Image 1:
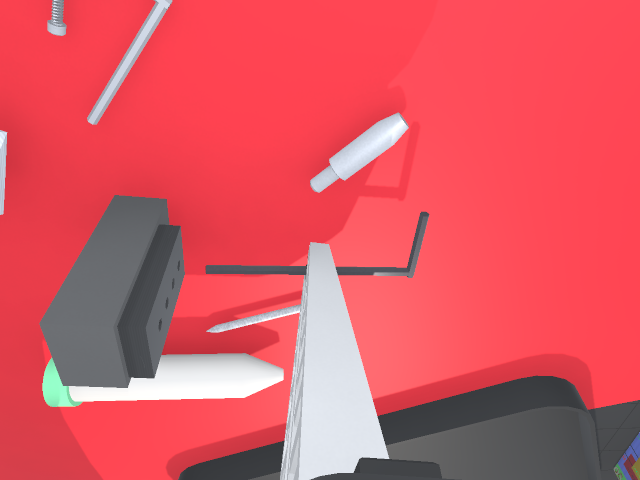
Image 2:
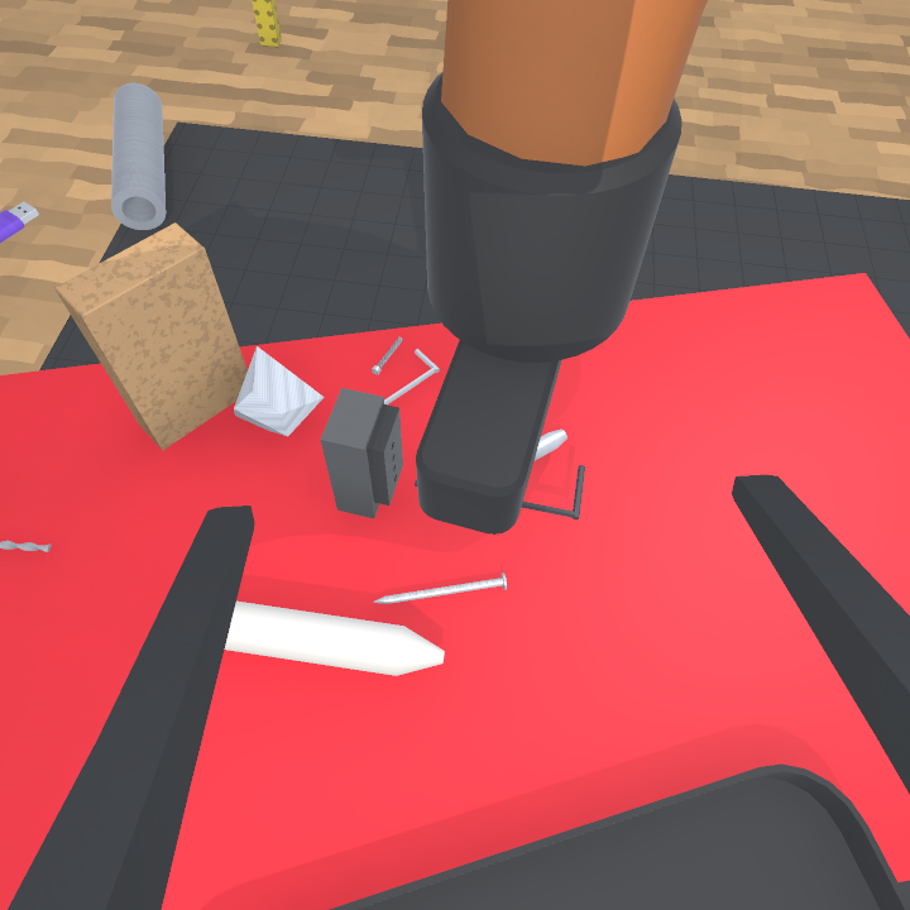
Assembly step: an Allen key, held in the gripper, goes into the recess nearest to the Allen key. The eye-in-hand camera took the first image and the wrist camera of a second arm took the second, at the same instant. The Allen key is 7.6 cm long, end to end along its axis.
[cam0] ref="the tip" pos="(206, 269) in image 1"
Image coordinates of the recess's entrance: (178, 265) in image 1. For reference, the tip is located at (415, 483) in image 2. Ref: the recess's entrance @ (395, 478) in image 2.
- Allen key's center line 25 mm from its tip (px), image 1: (276, 270)
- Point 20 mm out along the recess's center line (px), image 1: (235, 269)
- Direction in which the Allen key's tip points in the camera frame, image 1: [-1.00, -0.02, -0.08]
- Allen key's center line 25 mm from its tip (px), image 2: (468, 493)
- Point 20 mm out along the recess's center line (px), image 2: (437, 488)
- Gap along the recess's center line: 10 mm
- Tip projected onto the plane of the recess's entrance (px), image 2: (395, 478)
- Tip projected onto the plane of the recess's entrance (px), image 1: (178, 267)

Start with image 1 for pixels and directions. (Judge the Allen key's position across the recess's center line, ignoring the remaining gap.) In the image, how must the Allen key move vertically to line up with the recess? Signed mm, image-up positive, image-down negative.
+1 mm

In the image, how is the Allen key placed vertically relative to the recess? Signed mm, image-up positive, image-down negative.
-1 mm

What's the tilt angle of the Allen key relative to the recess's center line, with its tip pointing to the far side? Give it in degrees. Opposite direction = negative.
1

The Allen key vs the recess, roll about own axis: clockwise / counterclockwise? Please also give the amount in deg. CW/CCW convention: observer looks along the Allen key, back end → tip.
Unclear from this view: probably between 36 degrees clockwise and 7 degrees counterclockwise. I'd look again from closer, or from another side.

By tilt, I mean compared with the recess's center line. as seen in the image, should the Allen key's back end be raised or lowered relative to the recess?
it should be lowered.

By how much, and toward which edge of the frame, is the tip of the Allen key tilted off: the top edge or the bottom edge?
3° toward the bottom edge

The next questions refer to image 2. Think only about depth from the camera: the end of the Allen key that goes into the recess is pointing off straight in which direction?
Toward the camera

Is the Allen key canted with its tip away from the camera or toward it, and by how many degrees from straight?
Tip toward the camera, 2°
